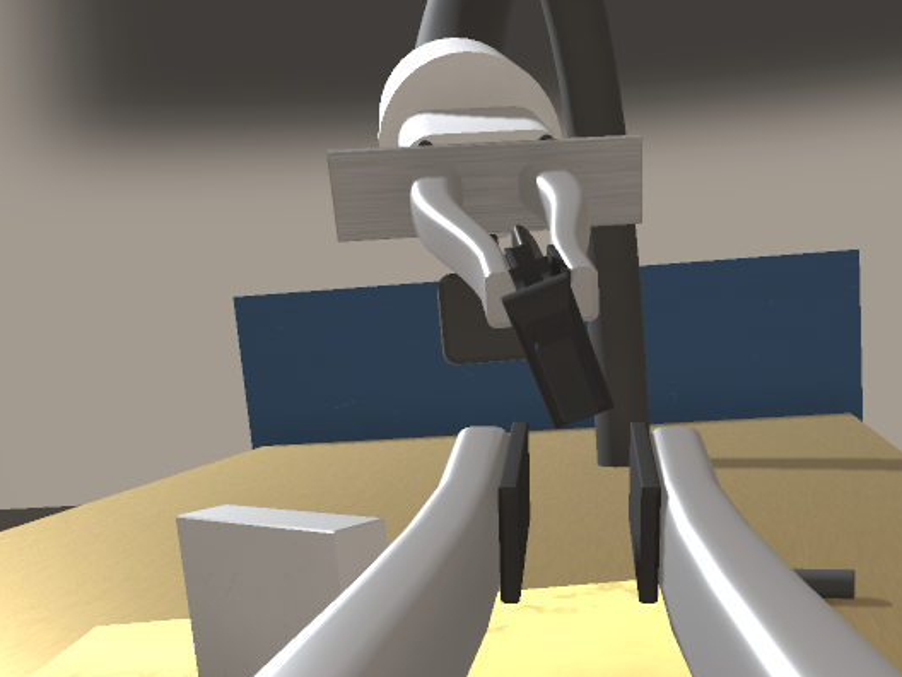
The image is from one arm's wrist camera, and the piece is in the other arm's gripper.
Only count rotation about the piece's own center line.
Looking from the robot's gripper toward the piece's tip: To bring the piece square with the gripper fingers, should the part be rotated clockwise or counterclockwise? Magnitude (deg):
Counterclockwise, 18.4°

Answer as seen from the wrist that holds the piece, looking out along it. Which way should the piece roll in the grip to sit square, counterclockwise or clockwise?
Counterclockwise

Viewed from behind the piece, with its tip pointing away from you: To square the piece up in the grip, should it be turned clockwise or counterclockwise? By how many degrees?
Counterclockwise, 18.4°

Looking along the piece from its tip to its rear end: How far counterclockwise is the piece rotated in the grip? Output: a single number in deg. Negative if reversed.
18.4

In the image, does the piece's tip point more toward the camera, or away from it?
Toward
